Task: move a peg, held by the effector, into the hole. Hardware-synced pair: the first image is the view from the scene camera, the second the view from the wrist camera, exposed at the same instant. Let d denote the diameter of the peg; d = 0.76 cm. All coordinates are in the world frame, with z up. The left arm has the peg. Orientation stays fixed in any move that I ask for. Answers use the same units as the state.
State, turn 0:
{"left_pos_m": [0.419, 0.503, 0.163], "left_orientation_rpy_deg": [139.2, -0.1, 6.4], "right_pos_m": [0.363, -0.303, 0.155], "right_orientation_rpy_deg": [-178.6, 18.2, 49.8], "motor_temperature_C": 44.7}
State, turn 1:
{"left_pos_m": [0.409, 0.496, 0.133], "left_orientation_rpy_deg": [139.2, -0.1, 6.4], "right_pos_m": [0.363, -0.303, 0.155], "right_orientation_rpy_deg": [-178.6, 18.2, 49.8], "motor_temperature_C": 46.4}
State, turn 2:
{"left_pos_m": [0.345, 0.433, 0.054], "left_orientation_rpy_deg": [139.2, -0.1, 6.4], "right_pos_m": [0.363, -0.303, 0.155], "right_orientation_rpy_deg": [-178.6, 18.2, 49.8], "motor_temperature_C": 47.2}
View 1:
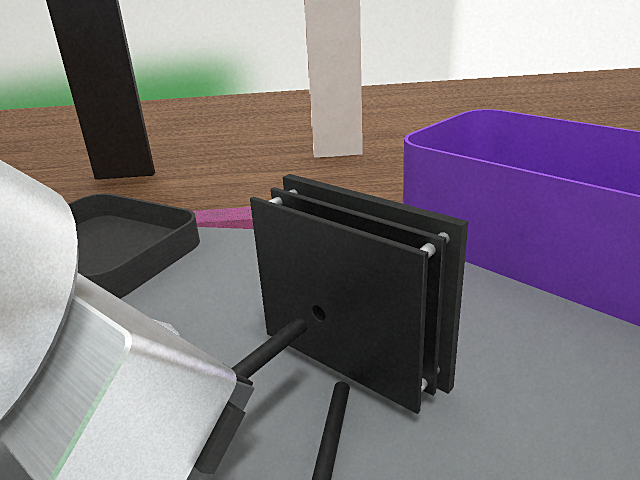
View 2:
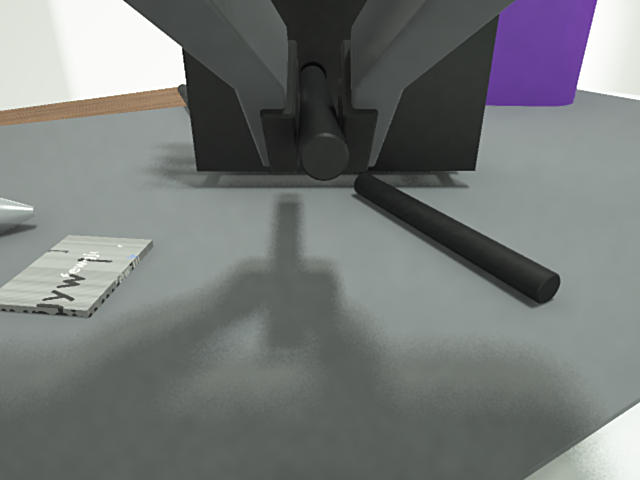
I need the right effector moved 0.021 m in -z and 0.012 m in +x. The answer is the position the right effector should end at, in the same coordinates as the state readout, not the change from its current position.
[0.375, -0.303, 0.134]

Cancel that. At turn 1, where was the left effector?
[0.409, 0.496, 0.133]

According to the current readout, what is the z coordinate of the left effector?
0.054
